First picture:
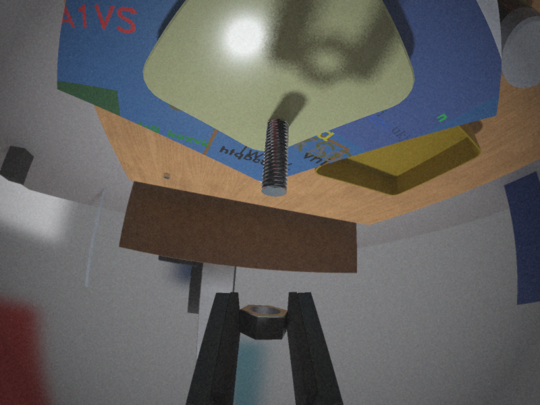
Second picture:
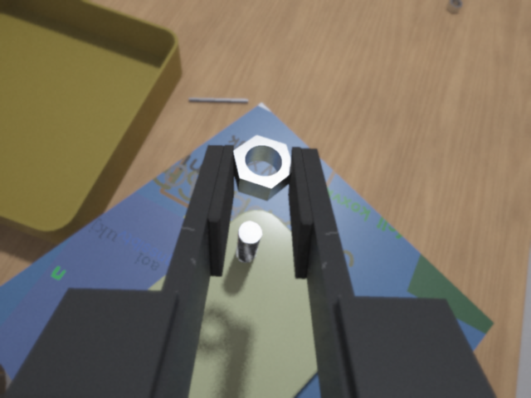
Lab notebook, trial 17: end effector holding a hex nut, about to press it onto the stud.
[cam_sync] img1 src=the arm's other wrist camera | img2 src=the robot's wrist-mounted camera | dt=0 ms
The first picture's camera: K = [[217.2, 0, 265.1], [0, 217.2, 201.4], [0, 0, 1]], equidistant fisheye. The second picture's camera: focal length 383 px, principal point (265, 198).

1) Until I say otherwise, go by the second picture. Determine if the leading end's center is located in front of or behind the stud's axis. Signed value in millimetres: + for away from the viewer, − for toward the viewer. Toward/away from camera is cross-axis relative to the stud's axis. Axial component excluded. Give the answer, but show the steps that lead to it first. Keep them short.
The second picture: leading end at (260, 175), stud at (250, 232)
The first picture: leading end at (265, 310), stud at (273, 192)
Let g be the gap along the axis, d the offset away from the second picture's camera, and s the offset to the right in the second picture
s ≈ -0.4 mm
In the second picture it looks 14.2 mm out along the axis: 0.32 g + 0.95 d = 14.2
In the first picture it looks 33.4 mm out along the axis: 0.93 g + 0.37 d - 0.06 s = 33.4
Solving: g = 34.6 mm, d = 3.3 mm
=> 3.3

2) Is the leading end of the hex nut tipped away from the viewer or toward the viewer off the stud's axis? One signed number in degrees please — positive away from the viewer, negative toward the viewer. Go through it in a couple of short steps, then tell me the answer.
Leading end at (260, 175)
10 mm back along its center line: (265, 152)
If it were straight, that would be at (264, 155)
The difference has a component of 3.6 px away from the viewer
At about 3.85 px/mm, that's 3.6 / 3.85 = 0.9 mm
Its tail end leans asin(0.9 / 10) = 5° that way, so its leading end points toward the viewer
=> -5

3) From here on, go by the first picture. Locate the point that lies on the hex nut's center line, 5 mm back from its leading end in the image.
(263, 326)

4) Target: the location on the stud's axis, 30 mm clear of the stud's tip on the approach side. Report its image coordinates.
(266, 295)

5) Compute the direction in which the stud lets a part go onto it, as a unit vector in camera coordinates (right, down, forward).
[0.07, -0.94, 0.33]

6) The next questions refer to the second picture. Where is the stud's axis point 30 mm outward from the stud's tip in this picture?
(257, 195)

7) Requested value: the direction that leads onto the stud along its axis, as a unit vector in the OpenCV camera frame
[-0.10, 0.39, 0.91]

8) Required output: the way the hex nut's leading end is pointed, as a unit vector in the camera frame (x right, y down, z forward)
[-0.14, 0.47, 0.87]

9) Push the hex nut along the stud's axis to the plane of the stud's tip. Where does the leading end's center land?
(250, 222)

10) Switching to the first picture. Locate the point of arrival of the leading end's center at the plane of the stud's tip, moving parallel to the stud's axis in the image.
(273, 196)

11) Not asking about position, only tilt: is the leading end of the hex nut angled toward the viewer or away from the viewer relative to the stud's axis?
toward

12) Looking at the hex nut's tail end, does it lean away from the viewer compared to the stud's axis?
yes
